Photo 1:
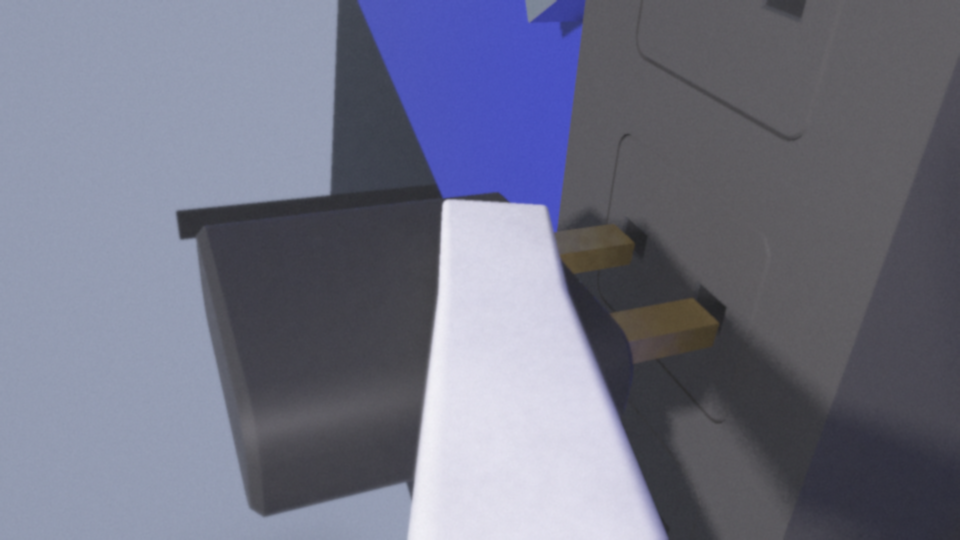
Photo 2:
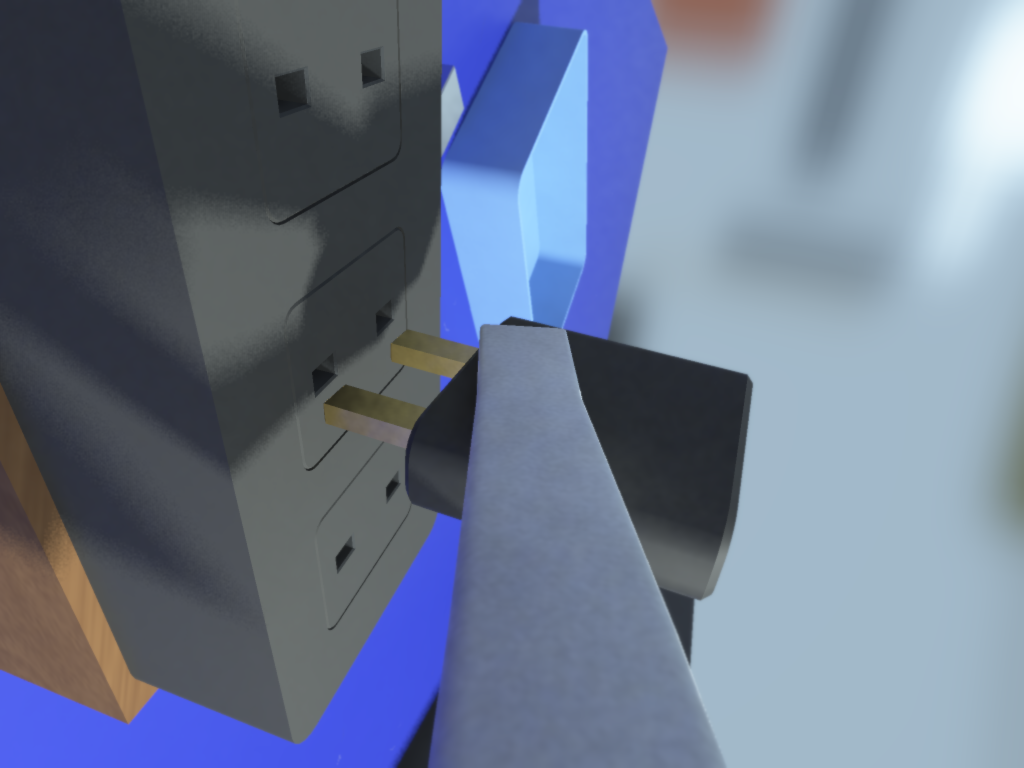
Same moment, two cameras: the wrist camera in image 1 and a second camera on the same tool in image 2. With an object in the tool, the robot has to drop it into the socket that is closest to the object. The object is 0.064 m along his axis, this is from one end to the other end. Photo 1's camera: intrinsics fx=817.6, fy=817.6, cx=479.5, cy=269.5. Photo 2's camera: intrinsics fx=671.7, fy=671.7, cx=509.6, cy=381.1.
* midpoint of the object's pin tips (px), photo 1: (662, 279)
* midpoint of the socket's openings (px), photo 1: (668, 271)
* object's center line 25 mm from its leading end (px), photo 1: (512, 305)
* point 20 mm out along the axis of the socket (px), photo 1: (554, 288)
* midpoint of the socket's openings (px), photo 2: (357, 343)
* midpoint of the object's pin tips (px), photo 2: (367, 371)
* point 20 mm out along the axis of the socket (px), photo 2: (458, 367)
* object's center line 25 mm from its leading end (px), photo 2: (497, 408)
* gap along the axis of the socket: 4.6 mm
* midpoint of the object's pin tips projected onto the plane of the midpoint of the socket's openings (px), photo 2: (344, 365)
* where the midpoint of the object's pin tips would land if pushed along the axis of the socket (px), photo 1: (687, 275)
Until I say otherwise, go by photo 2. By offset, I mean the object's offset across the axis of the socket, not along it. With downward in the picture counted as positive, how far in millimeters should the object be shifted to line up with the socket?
-4.6 mm
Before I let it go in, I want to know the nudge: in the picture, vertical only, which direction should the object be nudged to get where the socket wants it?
Up
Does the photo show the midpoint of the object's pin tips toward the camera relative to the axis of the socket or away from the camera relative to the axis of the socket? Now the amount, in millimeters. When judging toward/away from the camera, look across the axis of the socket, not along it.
2.7 mm toward
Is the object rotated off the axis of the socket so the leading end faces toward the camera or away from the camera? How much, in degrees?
1° away
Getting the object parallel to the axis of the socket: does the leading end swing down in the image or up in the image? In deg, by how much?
2° down
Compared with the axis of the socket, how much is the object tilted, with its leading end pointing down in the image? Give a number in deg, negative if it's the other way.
-2
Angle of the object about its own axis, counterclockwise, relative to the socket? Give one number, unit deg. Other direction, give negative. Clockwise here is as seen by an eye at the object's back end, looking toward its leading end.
-2
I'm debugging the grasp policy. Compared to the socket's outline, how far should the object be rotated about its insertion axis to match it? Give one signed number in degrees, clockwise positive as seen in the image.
-2°
